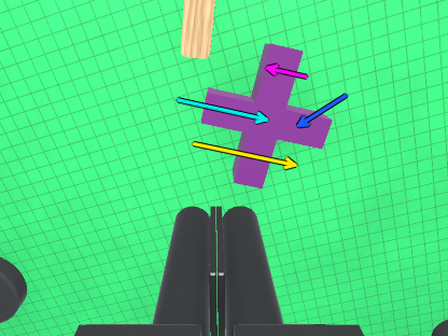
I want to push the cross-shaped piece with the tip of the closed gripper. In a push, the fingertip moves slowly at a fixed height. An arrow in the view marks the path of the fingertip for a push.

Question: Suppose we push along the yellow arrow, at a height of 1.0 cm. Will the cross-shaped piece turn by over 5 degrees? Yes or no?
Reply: Yes
